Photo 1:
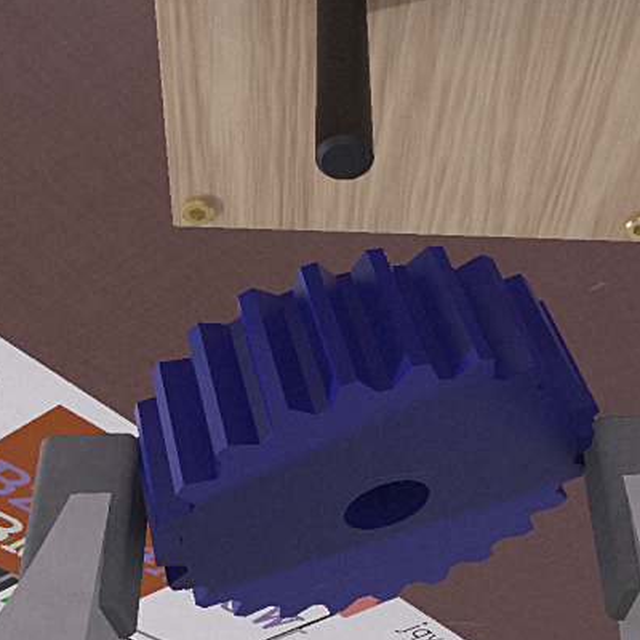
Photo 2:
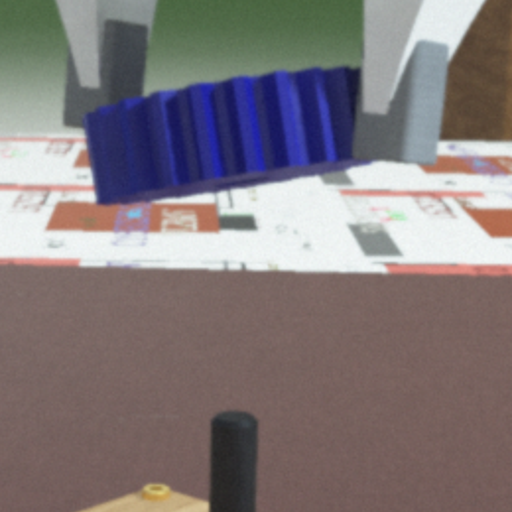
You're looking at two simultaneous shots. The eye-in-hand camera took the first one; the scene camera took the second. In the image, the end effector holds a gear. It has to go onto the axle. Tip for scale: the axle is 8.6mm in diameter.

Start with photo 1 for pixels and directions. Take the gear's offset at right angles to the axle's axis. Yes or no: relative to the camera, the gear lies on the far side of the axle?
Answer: Yes
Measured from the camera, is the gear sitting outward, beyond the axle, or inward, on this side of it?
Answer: Outward
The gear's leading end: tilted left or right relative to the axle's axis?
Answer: left
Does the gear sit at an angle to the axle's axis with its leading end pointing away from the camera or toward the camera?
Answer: toward
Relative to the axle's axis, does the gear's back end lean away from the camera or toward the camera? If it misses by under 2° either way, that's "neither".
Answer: away
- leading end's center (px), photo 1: (349, 395)
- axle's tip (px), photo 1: (344, 162)
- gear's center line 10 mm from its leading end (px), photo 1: (374, 467)
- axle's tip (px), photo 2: (234, 416)
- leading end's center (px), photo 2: (241, 182)
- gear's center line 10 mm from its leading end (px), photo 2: (232, 124)
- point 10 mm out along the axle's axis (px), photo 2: (235, 361)
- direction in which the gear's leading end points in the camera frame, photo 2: [0.16, 0.98, 0.09]
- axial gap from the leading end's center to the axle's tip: 42 mm
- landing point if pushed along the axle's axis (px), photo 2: (236, 415)
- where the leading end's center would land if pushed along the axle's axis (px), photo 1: (345, 165)
